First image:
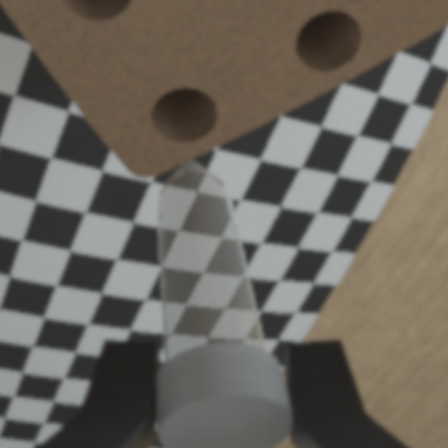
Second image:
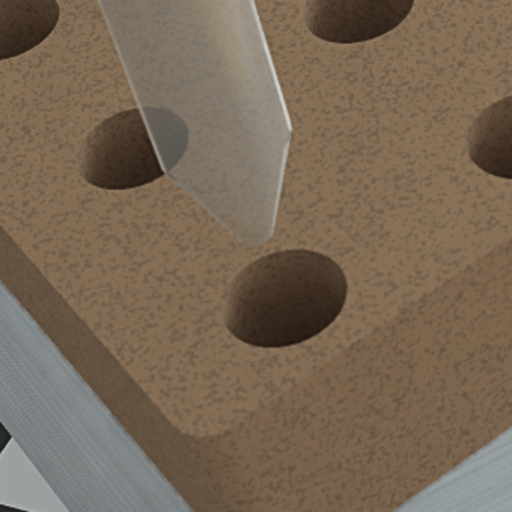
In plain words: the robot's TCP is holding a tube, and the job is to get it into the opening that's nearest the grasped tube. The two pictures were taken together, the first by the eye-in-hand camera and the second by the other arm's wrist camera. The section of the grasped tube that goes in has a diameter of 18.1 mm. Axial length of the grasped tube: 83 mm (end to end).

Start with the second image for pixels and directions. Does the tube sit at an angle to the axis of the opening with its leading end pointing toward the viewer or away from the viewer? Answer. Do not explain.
toward
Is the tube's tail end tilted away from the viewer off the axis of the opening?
yes
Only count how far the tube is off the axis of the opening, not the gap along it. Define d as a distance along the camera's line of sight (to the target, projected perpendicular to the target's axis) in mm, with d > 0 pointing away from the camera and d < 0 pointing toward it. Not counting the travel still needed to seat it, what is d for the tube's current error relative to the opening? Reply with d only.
-4.7
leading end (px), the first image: (190, 167)
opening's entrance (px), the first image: (184, 116)
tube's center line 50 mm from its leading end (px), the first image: (207, 297)
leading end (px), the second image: (257, 236)
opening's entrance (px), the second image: (283, 297)
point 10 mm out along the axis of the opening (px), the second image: (267, 252)
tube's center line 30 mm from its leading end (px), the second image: (194, 54)
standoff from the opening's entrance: 18.1 mm
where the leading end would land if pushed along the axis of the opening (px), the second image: (288, 320)
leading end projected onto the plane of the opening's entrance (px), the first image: (185, 129)
